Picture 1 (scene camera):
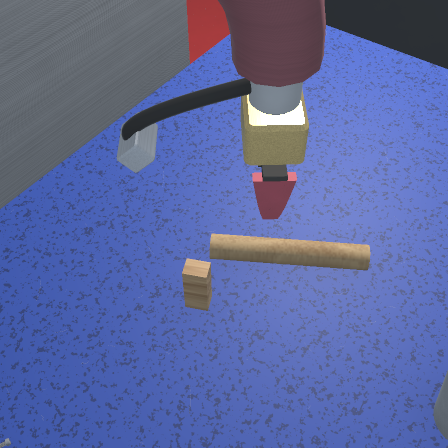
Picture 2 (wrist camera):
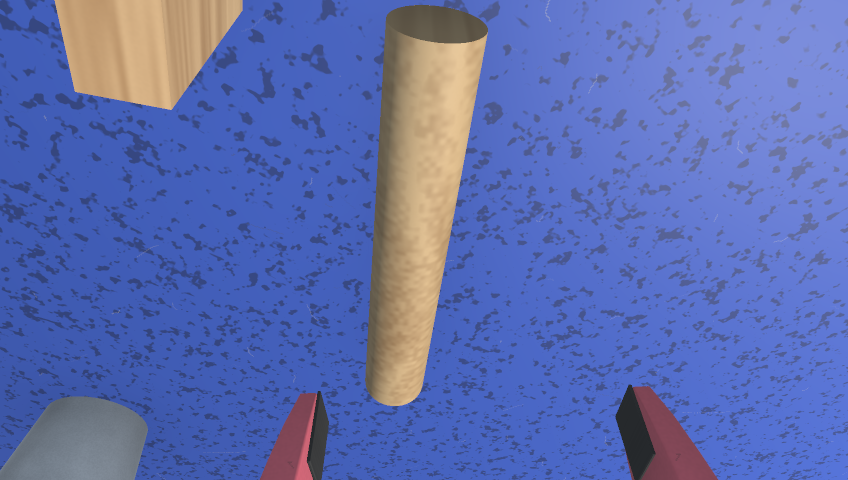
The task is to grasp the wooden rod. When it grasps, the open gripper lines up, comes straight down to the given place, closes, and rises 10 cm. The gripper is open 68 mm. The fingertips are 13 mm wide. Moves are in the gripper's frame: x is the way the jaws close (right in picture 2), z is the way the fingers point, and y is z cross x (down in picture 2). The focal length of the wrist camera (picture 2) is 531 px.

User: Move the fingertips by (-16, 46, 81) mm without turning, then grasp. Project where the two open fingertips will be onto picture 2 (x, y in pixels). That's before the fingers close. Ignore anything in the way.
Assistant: (326, 289) and (496, 285)

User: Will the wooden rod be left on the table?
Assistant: No.

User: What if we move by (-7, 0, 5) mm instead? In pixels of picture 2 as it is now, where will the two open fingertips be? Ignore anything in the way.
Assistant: (298, 388) and (585, 382)
